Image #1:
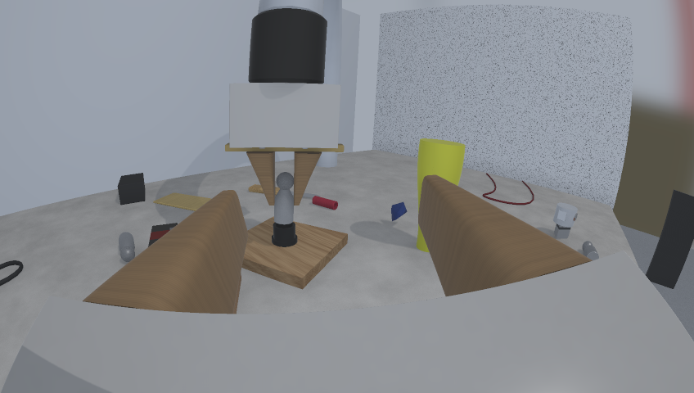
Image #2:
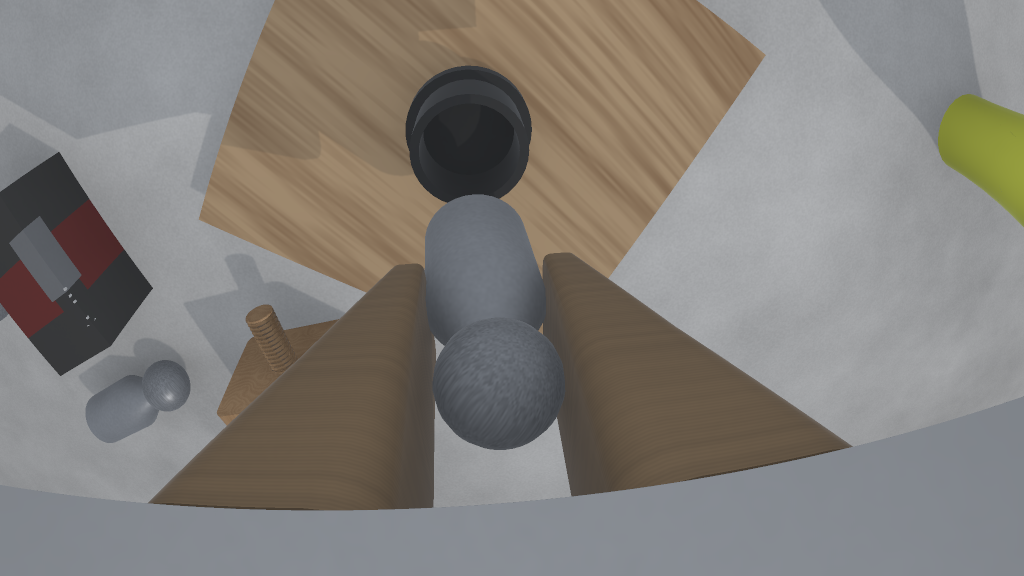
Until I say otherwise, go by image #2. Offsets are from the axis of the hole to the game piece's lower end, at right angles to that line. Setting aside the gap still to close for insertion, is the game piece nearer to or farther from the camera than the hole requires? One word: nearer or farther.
farther
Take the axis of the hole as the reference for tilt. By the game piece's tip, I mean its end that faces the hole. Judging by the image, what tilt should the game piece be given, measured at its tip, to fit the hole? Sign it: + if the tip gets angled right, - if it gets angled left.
2.8°
